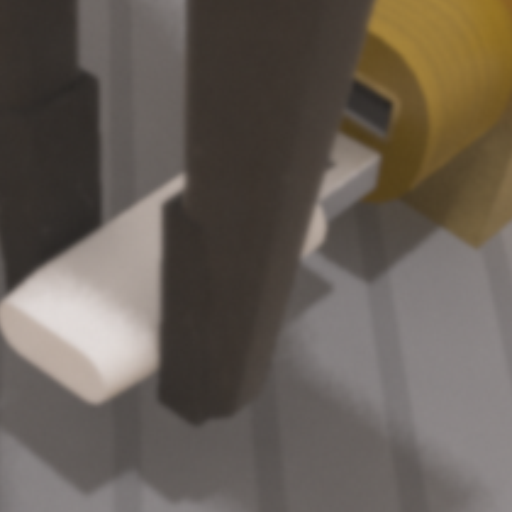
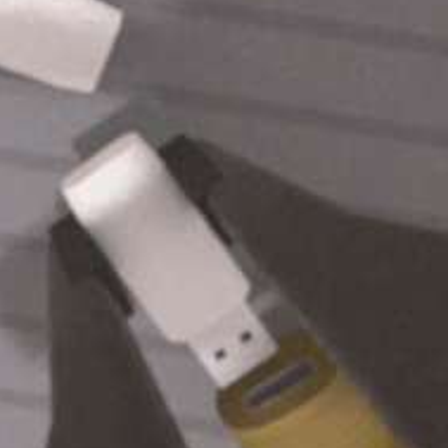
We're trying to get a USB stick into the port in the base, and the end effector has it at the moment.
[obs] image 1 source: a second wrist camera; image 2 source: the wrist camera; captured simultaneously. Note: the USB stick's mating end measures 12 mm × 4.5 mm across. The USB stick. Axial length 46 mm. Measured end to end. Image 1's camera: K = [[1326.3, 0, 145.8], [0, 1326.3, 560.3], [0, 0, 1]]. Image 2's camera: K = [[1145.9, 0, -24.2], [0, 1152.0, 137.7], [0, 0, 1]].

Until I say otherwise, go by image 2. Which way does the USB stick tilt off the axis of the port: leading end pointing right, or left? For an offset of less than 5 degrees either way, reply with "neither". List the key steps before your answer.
Leading end at (247, 363)
30 mm back along its center line: (151, 233)
If it were straight, that would be at (151, 233)
The difference has a component of 0.0 px right
At about 6.06 px/mm, that's 0.0 / 6.06 = 0.0 mm
Its back end leans asin(0.0 / 30) = 0° that way
So: neither
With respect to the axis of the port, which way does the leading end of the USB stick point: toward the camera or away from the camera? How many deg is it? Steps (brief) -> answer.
If it were straight, the USB stick would be seen about 59° from end-on
It's seen about 59° from end-on
Its back end leans 59 - 59 = 0°
So: 0 degrees
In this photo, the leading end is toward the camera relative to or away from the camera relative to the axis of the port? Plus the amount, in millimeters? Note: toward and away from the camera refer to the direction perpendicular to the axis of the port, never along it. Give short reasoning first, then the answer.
Image 2: leading end at (247, 363), port at (277, 384)
Image 1: leading end at (336, 148), port at (347, 93)
Let g be the gap along the axis, d the offset away from image 2's camera, and s the offset to the right in image 2
s ≈ -2.2 mm
In image 2 it looks 5.7 mm out along the axis: 0.84 g + 0.55 d = 5.7
In image 1 it looks 4.4 mm across the axis (down is positive): 0.66 d - 0.75 s = 4.4
Solving: g = 4.1 mm, d = 4.2 mm
So: Away, 4.2 mm
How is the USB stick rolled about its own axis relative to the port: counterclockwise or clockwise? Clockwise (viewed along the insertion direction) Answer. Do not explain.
Counterclockwise
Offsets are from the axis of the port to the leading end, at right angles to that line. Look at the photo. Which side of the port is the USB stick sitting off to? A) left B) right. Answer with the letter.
A
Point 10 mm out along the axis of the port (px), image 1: (291, 132)
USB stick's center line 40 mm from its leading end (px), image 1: (90, 323)
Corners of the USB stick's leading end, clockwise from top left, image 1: (297, 109), (381, 154), (375, 187), (294, 143)
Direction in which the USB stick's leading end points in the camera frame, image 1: [0.68, -0.58, 0.44]
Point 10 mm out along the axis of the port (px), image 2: (246, 341)
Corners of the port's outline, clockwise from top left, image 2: (243, 395), (305, 358), (313, 373), (250, 411)
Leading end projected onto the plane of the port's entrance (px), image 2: (259, 380)
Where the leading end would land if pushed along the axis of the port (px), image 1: (358, 132)
